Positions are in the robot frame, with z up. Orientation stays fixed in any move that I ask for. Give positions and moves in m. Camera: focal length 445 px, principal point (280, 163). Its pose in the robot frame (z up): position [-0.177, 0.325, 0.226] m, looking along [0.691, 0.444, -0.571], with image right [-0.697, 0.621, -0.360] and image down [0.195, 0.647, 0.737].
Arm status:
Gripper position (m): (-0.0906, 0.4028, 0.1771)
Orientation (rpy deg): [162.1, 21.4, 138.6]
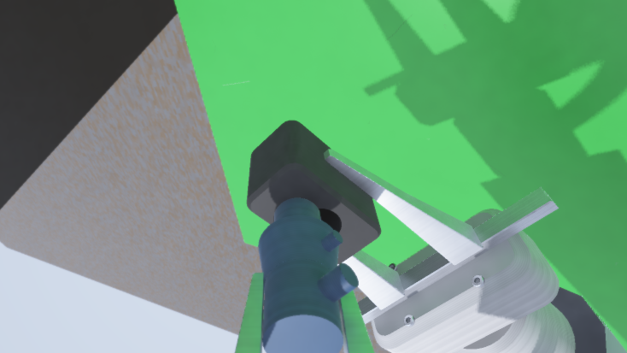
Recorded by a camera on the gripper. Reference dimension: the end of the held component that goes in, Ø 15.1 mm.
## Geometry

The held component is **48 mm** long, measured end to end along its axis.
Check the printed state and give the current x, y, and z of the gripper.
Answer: (-0.0906, 0.4028, 0.1771)
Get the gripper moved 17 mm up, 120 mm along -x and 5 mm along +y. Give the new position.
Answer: (-0.2106, 0.4078, 0.1941)
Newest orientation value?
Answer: [162.1, 21.4, 138.6]
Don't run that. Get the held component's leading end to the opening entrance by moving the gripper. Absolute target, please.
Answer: (-0.0927, 0.4113, 0.1754)
